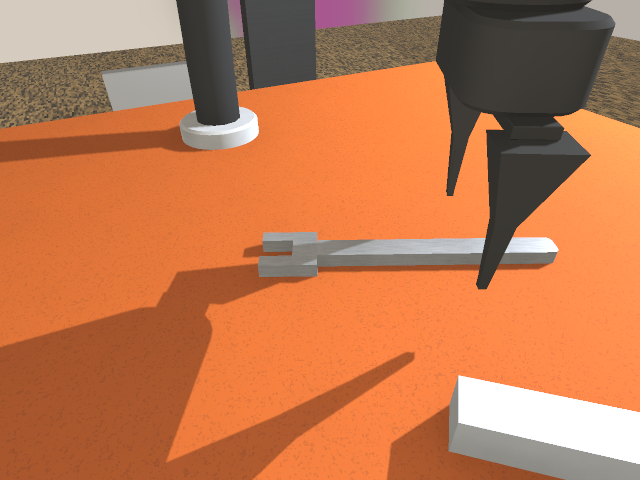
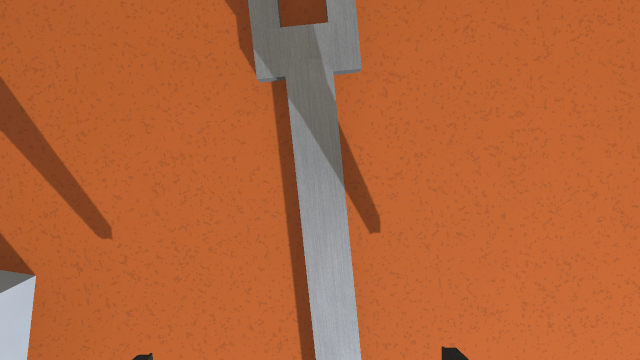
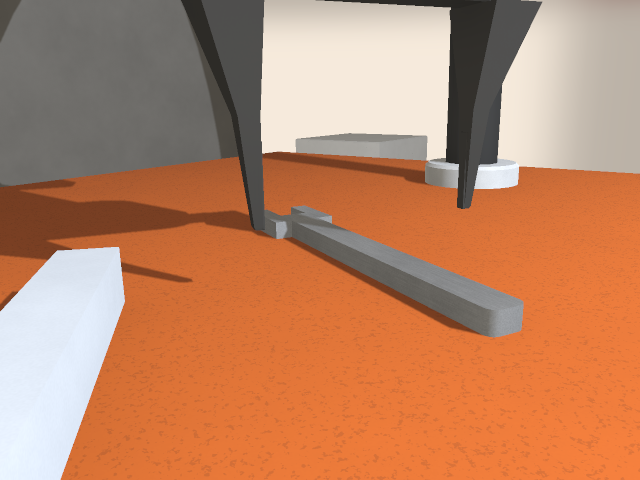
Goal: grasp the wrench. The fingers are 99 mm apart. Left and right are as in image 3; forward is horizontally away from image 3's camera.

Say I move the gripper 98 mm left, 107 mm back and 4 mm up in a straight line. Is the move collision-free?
Yes
